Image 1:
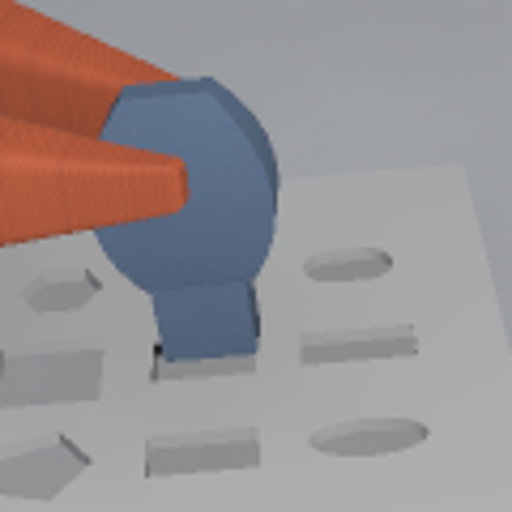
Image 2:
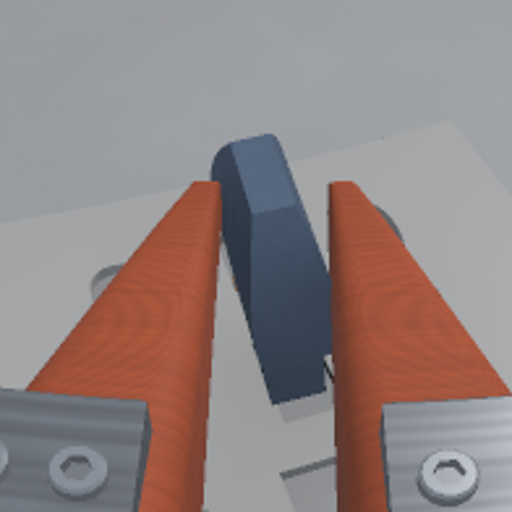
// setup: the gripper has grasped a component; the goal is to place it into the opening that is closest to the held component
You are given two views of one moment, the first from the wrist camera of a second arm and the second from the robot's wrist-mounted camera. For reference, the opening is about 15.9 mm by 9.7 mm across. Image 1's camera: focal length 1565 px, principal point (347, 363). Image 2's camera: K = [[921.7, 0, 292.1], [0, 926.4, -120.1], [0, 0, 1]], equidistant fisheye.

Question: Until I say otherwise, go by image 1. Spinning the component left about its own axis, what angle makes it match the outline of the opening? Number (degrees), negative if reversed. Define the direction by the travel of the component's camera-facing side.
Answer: -4
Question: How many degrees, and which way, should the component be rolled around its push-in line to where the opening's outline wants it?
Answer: 4° counterclockwise.
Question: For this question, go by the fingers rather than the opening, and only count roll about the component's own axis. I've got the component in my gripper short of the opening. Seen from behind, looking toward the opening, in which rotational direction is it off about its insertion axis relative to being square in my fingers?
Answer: Counter-clockwise
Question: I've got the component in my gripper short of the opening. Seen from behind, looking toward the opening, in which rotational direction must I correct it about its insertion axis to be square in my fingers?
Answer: Clockwise
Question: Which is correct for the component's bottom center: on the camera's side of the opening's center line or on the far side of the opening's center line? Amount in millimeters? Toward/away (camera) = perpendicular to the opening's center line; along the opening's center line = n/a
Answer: far side, 1.0 mm
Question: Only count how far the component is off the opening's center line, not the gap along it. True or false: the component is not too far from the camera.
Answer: False
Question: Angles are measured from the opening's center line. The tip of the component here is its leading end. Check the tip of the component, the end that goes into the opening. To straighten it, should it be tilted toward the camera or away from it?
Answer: Away from it
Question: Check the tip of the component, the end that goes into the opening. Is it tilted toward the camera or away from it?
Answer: Toward the camera
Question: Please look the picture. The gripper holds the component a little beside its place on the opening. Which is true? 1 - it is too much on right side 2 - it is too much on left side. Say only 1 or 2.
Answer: 1
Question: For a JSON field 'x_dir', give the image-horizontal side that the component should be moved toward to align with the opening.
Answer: left
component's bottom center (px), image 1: (213, 344)
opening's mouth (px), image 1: (203, 358)
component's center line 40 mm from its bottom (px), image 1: (169, 108)
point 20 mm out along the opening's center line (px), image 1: (188, 249)
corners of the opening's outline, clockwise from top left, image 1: (153, 344), (254, 335), (255, 372), (151, 381)
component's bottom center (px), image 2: (286, 362)
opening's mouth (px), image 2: (298, 374)
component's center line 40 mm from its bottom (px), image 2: (263, 189)
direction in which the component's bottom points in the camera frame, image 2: [0.07, 0.88, 0.47]
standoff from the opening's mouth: 1.6 mm
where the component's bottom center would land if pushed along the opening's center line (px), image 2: (287, 368)
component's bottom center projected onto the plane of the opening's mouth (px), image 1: (214, 352)
